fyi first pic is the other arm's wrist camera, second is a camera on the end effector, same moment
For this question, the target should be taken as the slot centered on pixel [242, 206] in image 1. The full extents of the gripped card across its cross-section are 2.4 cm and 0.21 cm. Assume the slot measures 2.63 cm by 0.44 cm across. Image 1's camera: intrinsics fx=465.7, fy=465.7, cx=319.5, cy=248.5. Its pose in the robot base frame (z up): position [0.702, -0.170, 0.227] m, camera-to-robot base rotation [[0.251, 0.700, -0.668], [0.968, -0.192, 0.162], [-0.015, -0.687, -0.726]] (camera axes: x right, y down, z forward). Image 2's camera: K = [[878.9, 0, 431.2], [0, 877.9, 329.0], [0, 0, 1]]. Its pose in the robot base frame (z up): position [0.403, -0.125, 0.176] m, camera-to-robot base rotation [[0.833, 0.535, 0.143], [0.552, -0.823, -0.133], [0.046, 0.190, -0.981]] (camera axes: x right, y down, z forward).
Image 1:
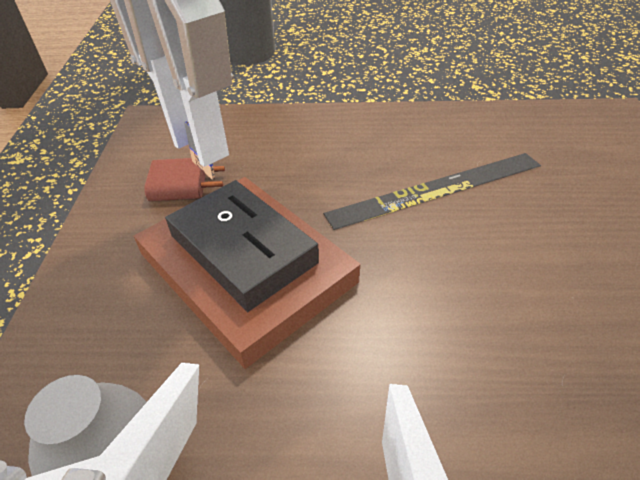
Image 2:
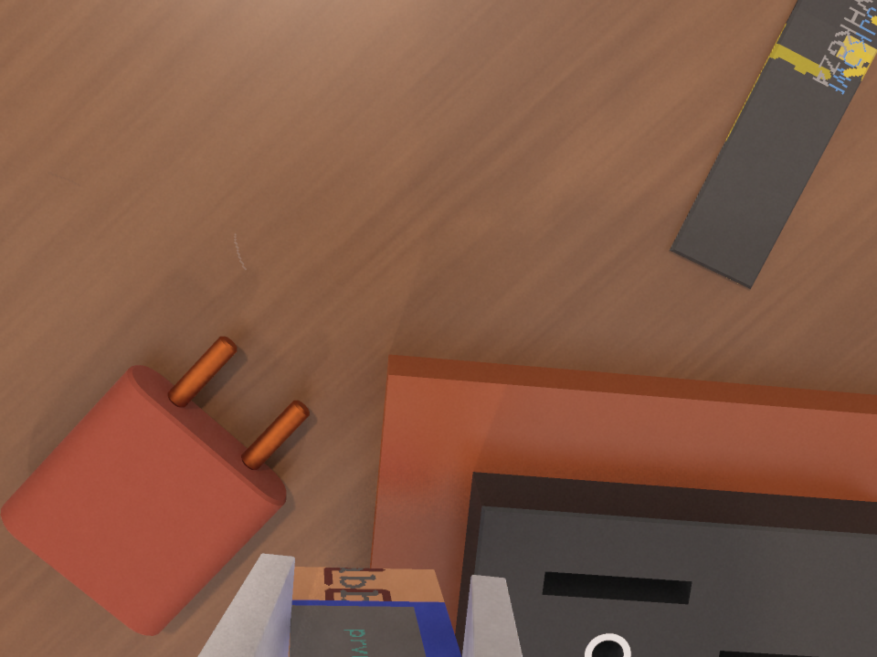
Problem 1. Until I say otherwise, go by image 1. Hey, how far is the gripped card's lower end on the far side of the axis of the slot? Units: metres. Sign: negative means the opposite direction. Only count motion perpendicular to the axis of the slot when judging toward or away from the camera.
0.040
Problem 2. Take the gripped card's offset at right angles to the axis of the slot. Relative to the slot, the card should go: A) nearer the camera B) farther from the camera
A
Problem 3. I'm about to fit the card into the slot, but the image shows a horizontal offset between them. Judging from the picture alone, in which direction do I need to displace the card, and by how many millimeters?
Right, 19 mm.
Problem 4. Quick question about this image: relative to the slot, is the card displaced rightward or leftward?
It's displaced leftward.
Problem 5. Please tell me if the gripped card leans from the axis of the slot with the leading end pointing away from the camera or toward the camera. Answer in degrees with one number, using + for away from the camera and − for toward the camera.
5.3
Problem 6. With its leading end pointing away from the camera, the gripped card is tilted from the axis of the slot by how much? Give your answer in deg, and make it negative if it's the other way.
5.3
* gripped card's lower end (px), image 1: (203, 169)
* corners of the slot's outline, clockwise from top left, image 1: (227, 198), (232, 194), (257, 215), (252, 218)
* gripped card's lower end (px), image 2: (363, 573)
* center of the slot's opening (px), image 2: (617, 588)
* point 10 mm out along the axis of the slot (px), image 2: (632, 617)
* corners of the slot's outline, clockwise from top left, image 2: (545, 571), (692, 581), (688, 604), (542, 594)
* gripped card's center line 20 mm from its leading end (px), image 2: (373, 637)
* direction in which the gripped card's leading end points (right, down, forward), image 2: [-0.14, -0.20, 0.97]
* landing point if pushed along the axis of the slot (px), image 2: (364, 564)
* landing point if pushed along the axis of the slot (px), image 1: (204, 173)
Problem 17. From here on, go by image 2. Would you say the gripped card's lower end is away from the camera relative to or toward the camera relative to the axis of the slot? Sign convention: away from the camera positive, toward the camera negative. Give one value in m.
-0.016
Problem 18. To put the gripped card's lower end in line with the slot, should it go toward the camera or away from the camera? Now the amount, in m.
away, 0.016 m
